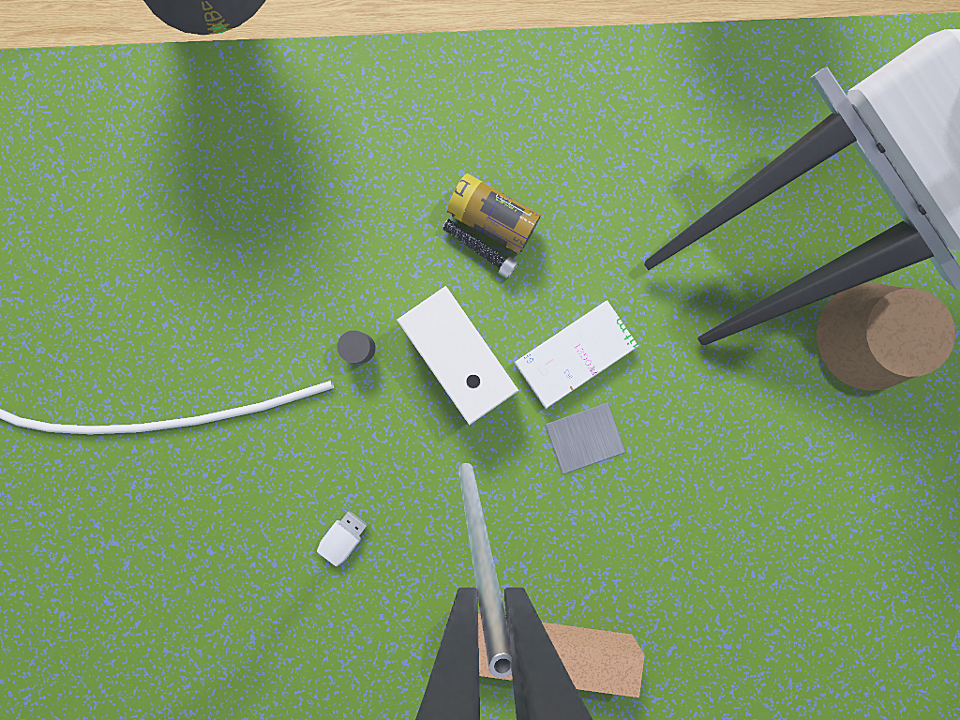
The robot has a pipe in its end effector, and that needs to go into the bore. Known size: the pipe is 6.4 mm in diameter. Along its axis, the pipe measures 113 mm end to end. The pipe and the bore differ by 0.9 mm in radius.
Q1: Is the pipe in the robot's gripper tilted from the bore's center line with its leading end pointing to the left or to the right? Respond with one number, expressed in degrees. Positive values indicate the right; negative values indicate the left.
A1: -5

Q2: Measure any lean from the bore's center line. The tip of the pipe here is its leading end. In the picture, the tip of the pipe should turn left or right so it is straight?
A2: right

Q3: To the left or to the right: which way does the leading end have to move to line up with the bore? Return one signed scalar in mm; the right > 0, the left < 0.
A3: 3.1

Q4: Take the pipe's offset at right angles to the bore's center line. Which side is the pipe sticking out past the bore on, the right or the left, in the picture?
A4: left

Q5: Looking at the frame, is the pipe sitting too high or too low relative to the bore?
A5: Too low

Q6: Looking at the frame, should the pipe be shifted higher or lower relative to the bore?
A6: Higher

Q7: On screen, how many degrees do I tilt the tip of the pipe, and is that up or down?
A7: 13°, down

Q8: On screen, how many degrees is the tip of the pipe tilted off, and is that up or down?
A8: 13°, up
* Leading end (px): (465, 469)
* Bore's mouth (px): (473, 381)
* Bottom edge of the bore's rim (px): (473, 389)
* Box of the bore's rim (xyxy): [465, 374, 480, 389]
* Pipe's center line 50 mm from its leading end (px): (476, 527)
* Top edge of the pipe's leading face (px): (465, 462)
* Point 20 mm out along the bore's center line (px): (473, 382)
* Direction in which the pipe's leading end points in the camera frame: [-0.09, -0.19, 0.98]
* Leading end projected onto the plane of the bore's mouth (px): (467, 449)
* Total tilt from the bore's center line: 14 degrees
